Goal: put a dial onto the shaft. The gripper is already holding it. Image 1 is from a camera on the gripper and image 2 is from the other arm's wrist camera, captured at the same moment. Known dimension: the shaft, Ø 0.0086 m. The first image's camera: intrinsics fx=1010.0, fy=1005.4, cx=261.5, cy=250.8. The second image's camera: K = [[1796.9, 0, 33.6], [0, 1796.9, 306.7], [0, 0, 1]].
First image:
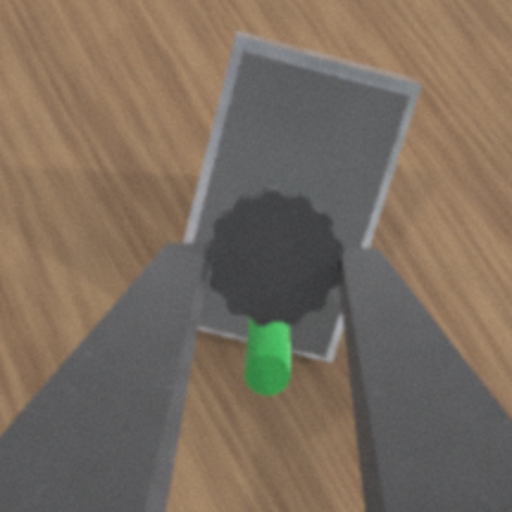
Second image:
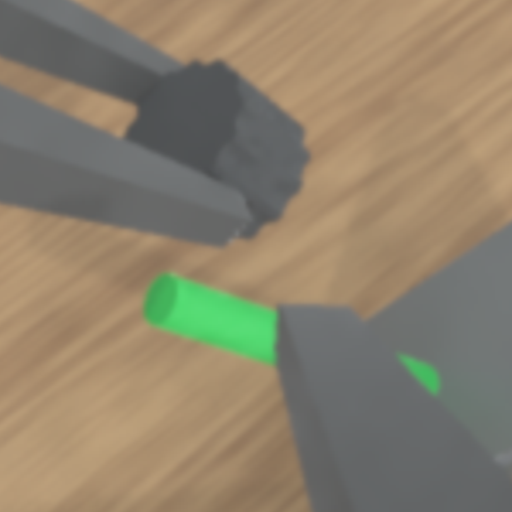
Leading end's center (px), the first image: [273, 248]
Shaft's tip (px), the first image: [267, 375]
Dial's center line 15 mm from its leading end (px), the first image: [274, 258]
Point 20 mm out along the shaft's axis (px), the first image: [265, 430]
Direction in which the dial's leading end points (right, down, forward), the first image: [0.00, -0.11, 0.99]
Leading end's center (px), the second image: [248, 177]
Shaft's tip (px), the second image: [160, 299]
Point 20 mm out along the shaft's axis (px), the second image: [55, 263]
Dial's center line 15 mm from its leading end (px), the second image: [185, 129]
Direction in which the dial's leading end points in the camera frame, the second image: [0.66, 0.41, 0.63]
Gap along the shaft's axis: 3.2 mm
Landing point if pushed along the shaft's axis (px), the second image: [264, 184]
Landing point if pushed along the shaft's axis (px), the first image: [273, 242]

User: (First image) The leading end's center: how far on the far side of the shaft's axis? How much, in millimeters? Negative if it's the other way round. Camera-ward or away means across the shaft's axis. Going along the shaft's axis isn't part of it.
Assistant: -26.5

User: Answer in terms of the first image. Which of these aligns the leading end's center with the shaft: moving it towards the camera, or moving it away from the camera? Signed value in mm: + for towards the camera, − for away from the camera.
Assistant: -26.5

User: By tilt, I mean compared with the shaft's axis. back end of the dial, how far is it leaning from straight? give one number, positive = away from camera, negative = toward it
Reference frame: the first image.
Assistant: -14°

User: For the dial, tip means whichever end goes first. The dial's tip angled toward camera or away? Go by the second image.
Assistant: away

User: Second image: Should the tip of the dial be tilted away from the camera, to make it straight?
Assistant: No

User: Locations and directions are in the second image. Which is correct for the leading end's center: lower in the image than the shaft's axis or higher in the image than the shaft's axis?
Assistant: Higher

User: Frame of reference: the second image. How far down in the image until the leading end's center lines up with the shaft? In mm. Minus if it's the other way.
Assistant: 21.8
